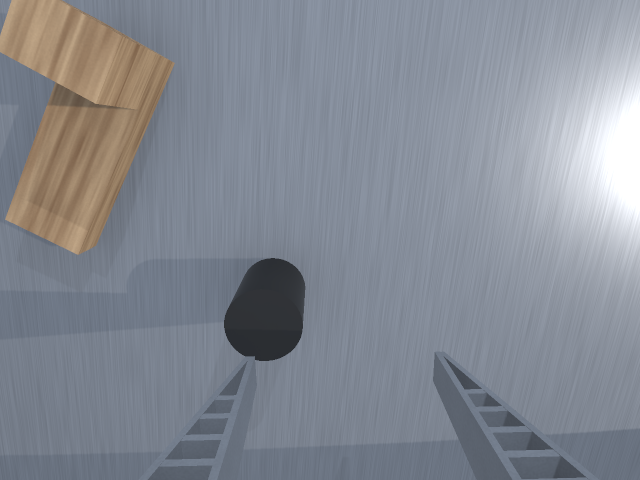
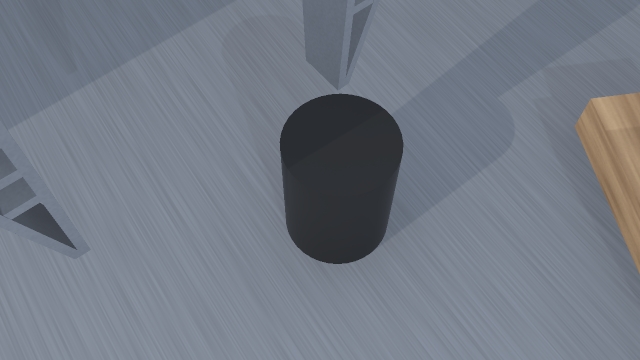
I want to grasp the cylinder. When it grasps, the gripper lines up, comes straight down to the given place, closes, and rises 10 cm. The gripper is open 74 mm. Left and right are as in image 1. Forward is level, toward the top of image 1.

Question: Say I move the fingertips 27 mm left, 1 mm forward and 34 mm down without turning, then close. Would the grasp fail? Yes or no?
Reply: No

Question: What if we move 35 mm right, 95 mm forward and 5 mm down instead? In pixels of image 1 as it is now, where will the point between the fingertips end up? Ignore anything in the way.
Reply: (442, 131)

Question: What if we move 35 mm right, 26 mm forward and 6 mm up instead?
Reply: (436, 316)

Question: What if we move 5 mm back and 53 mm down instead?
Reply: (337, 322)
